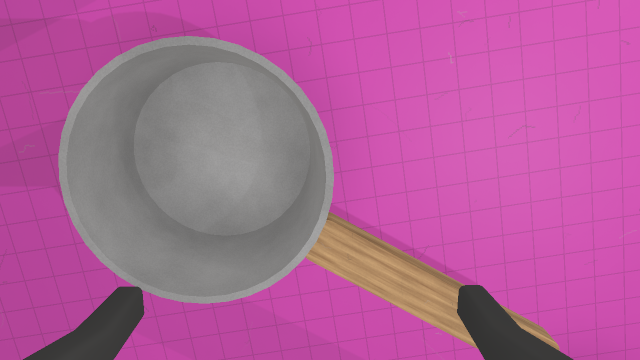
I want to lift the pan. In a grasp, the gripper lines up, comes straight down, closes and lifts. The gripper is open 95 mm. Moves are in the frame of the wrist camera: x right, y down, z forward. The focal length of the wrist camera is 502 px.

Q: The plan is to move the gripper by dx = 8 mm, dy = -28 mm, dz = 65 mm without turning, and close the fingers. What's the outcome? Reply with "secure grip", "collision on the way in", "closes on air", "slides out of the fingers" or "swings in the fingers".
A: closes on air

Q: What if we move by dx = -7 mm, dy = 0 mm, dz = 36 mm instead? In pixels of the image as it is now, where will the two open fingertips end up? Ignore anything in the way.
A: (157, 278) and (411, 278)

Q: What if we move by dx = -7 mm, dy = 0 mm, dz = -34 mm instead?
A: (63, 338) and (470, 336)

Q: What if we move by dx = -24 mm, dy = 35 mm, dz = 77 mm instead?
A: (150, 337) and (358, 336)

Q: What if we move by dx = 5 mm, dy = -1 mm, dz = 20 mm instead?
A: (180, 285) and (457, 284)

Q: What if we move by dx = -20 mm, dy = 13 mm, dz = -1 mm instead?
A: (74, 347) and (391, 346)

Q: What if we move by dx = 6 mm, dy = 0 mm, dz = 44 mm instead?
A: (199, 274) and (443, 274)
